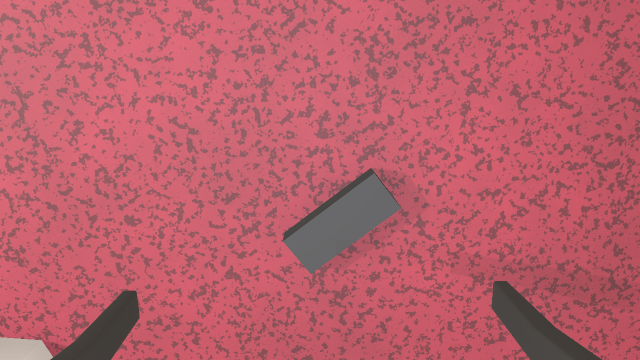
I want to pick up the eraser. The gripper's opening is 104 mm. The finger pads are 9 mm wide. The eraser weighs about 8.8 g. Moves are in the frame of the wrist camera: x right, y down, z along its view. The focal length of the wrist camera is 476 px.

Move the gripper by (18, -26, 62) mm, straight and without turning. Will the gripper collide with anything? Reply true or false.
false

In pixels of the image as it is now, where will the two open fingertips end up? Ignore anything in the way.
(236, 205) and (481, 199)

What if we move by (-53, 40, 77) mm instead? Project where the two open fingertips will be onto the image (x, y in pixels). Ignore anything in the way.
(86, 348) and (315, 341)
